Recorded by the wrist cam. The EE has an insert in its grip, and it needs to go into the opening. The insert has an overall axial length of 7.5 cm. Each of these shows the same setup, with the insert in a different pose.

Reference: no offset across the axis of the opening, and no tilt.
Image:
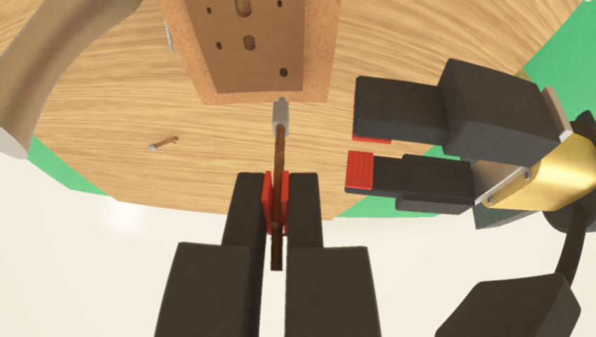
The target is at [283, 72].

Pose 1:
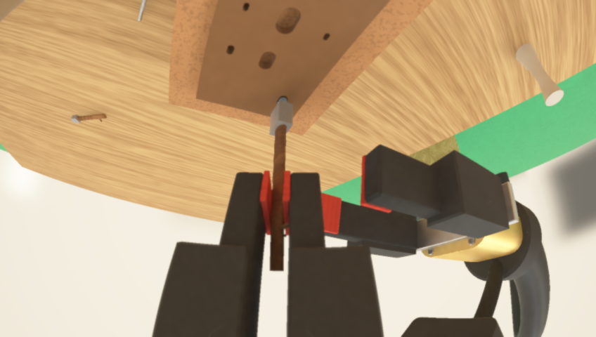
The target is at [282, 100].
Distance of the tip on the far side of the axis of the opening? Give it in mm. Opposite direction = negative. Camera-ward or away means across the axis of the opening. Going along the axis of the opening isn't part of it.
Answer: 0
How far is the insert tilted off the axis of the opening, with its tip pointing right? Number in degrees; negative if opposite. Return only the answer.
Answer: 0
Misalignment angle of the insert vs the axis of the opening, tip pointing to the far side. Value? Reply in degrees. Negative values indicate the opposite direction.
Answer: 0
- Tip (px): [282, 101]
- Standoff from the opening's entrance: 1 mm

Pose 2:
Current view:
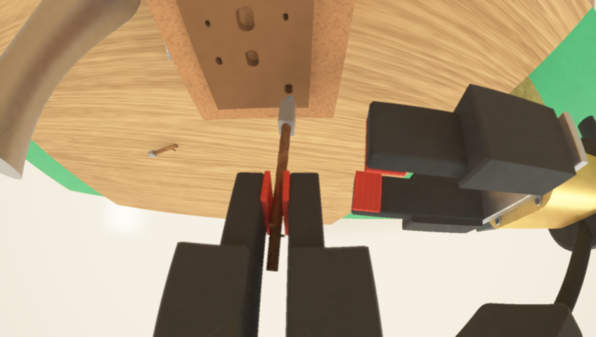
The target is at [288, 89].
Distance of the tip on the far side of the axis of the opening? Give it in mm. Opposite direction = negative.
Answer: -1
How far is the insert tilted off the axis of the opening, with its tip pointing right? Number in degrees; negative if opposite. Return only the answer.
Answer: 4
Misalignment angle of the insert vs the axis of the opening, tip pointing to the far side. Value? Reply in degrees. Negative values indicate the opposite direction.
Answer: -2
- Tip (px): [289, 99]
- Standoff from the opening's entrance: 8 mm

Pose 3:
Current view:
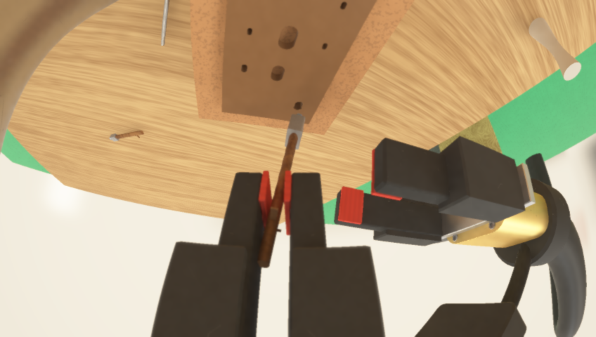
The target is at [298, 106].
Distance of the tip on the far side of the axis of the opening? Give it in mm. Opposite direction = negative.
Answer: 0
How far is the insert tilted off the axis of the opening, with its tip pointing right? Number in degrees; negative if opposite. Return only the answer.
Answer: 9
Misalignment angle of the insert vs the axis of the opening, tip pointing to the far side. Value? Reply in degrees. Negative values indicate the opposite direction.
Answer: 15
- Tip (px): [298, 118]
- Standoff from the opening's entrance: 8 mm

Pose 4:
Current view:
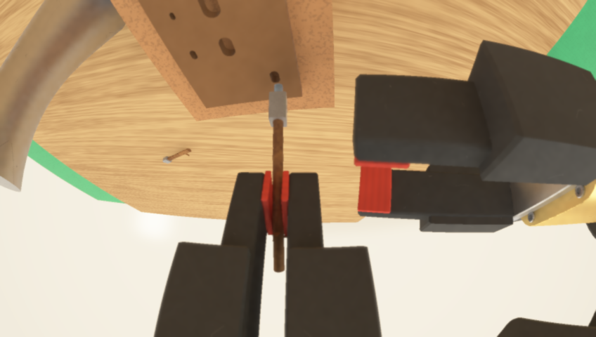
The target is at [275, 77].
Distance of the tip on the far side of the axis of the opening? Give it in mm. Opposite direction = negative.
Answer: 1
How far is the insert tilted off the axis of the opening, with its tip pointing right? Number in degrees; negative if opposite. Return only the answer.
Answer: -3
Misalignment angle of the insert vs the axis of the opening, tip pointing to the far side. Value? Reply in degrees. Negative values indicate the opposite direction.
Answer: -16
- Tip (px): [278, 87]
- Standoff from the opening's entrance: 5 mm

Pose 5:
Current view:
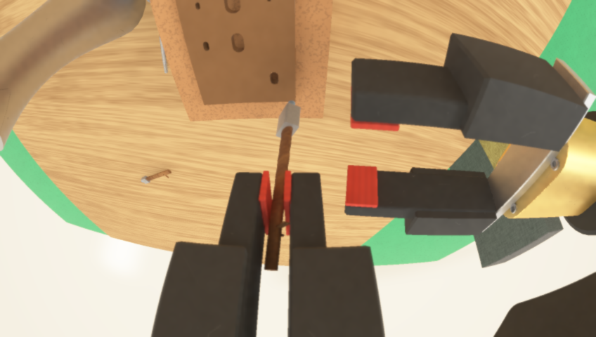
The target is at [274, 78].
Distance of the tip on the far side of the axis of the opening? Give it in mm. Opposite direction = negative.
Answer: 8
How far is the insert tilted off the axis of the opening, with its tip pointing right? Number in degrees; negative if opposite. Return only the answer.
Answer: 3
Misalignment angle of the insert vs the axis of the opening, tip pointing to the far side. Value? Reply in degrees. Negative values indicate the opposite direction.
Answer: -9
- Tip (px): [290, 104]
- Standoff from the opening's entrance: 9 mm

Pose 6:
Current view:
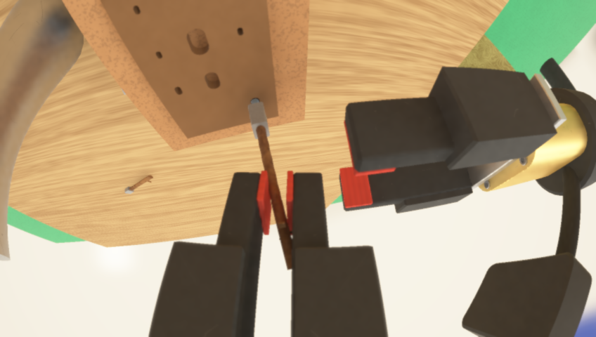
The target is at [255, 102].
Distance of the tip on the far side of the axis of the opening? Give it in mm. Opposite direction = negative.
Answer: 0
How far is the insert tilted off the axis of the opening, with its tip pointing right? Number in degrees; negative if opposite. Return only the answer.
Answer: 0
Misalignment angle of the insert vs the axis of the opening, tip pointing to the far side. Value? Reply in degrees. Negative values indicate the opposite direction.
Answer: 0
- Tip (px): [255, 103]
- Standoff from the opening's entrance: 0 mm

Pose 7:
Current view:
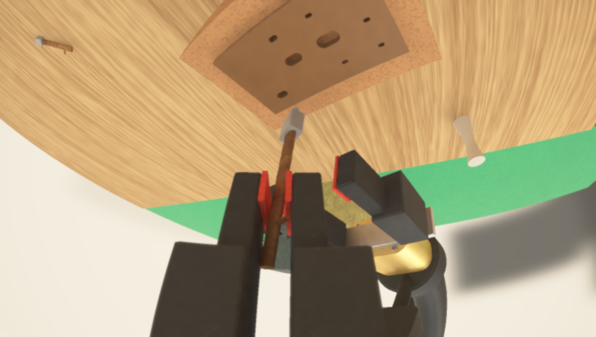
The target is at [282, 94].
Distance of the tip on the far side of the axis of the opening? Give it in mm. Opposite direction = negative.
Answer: -7
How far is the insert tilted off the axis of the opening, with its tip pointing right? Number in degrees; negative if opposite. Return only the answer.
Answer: 4
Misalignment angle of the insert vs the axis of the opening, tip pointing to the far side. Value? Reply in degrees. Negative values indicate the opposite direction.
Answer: 5
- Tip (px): [294, 111]
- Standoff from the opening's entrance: 19 mm
